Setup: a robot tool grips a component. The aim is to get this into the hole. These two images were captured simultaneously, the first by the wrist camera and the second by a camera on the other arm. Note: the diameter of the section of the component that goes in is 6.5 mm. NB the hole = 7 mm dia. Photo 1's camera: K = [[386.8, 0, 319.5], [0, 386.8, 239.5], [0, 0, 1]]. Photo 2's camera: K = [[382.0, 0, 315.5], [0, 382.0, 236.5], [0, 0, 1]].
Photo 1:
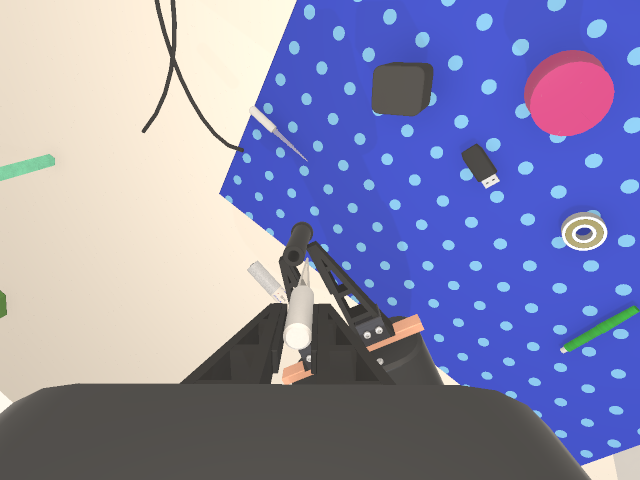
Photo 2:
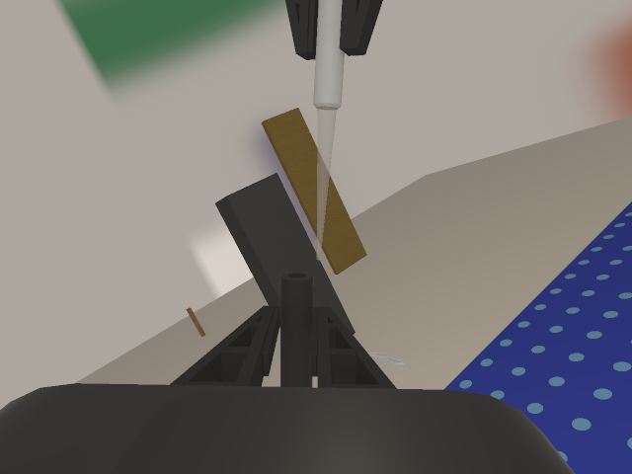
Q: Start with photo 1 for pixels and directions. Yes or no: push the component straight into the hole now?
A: No. Move the component 8 mm left and 3 mm to the far side. Then push it straight in.
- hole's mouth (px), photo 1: (293, 256)
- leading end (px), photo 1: (307, 258)
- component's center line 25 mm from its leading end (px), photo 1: (305, 273)
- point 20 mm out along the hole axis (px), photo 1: (289, 267)
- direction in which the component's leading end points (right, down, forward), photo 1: [0.00, -0.24, 0.97]
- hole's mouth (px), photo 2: (297, 275)
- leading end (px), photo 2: (318, 259)
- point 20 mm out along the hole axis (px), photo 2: (297, 222)
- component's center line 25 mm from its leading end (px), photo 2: (322, 191)
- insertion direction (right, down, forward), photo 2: [-0.01, 0.99, 0.16]
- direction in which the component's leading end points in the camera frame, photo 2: [-0.06, 0.99, 0.16]
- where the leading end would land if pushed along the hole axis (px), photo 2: (318, 277)
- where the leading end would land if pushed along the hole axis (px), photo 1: (308, 255)
